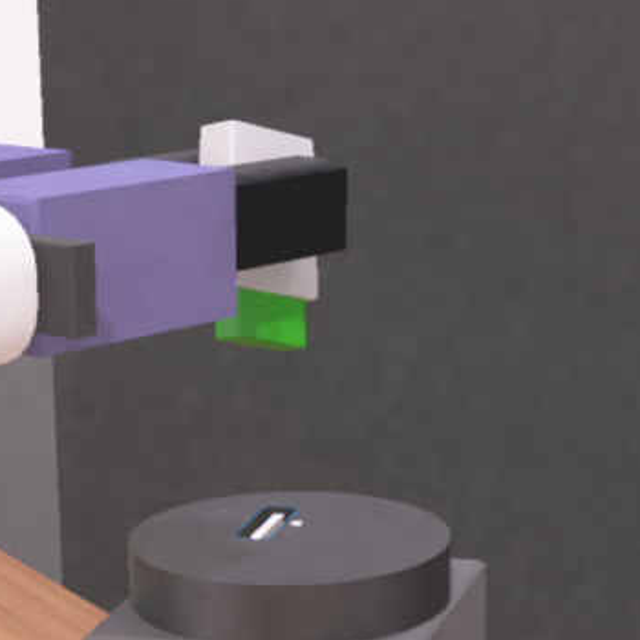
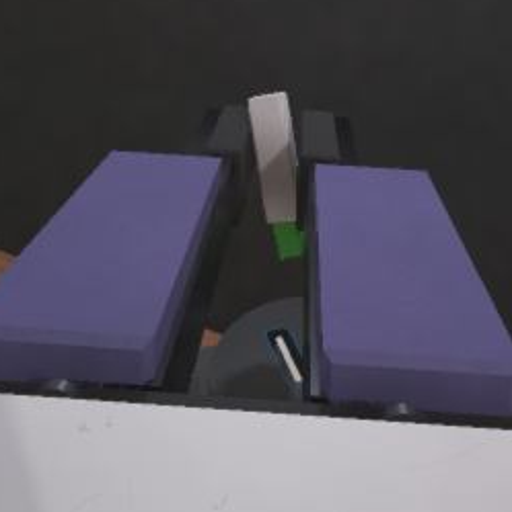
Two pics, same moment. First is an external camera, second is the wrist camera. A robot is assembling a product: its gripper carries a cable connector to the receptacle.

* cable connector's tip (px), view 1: (261, 344)
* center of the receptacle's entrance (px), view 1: (266, 522)
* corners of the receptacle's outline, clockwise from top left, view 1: (233, 536), (266, 506), (298, 508), (267, 539)
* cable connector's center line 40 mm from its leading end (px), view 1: (257, 141)
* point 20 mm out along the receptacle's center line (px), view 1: (264, 424)
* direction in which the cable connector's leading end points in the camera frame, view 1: [0.02, 1.00, -0.09]
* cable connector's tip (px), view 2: (292, 245)
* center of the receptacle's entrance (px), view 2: (288, 355)
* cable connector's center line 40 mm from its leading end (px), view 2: (268, 101)
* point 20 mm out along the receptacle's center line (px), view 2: (293, 297)
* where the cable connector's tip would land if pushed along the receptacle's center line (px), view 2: (284, 352)
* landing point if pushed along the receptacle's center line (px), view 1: (265, 520)

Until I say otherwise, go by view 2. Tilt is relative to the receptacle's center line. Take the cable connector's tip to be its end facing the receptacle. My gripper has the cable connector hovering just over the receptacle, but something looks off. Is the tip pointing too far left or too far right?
Too far right.

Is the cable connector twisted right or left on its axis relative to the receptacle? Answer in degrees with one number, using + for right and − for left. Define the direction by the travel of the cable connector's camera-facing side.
-22

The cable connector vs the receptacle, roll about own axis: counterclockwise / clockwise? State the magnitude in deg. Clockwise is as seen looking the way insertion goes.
clockwise, 22°

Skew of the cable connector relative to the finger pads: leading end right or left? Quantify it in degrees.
right, 13°

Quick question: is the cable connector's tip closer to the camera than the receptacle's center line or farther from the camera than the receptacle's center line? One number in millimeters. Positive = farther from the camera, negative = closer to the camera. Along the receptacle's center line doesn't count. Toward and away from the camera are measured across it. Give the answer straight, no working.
1

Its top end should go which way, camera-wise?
Toward the camera.

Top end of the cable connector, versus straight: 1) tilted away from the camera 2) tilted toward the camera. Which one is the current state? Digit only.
1
